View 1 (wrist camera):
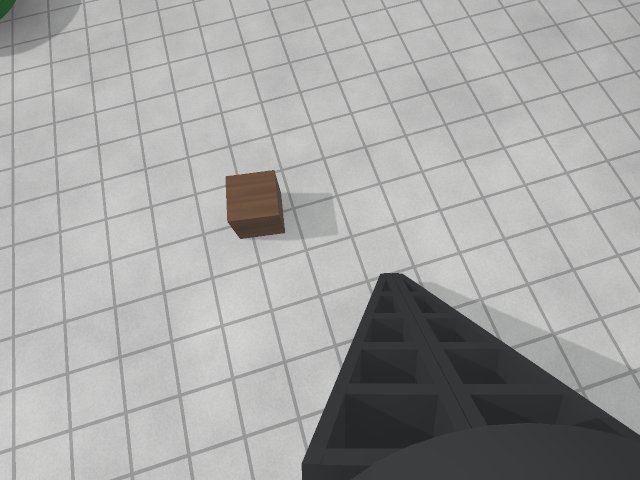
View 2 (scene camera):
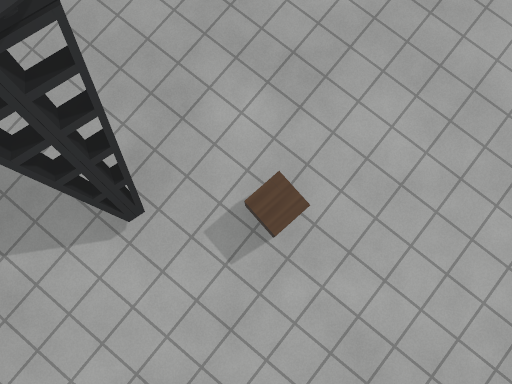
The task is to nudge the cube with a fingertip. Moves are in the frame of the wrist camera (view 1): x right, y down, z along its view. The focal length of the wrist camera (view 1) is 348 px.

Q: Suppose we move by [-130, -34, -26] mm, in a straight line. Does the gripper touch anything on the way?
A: No
